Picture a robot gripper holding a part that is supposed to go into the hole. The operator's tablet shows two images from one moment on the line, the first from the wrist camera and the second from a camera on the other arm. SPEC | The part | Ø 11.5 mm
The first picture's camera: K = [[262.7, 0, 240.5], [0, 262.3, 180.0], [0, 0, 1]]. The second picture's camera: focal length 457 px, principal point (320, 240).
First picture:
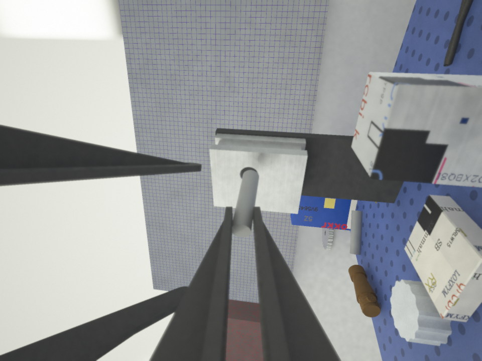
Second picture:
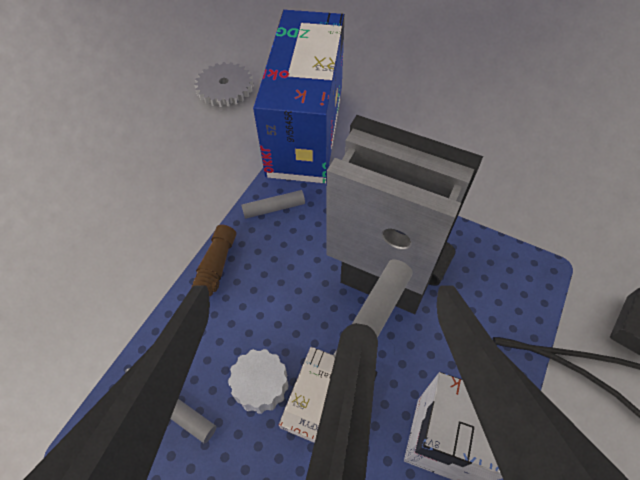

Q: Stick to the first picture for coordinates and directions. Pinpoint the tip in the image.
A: (251, 176)

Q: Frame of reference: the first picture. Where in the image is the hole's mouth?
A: (249, 174)

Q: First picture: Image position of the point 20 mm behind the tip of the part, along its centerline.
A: (247, 195)

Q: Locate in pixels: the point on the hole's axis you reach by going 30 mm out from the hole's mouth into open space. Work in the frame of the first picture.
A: (244, 200)

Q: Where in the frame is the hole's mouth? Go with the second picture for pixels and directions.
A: (396, 239)

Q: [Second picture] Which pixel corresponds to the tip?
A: (400, 268)

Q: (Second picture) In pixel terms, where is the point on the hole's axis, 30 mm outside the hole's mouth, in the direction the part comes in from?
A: (370, 294)

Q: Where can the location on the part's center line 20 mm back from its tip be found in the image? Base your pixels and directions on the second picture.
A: (379, 304)

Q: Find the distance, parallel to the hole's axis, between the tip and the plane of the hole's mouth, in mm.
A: 12 mm

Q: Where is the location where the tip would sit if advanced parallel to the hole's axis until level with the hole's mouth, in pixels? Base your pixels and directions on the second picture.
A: (409, 247)

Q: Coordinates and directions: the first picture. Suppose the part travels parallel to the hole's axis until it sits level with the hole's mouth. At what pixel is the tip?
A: (252, 167)

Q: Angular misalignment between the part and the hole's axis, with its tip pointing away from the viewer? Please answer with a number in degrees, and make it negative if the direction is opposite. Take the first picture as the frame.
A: -5

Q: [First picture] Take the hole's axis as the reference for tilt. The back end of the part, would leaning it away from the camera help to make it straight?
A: No

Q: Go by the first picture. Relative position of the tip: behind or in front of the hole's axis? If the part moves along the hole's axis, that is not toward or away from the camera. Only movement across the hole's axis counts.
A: in front

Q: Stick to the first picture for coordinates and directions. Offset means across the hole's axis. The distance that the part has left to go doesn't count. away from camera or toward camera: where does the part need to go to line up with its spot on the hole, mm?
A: away from camera, 7 mm

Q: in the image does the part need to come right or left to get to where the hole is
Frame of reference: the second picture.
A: left
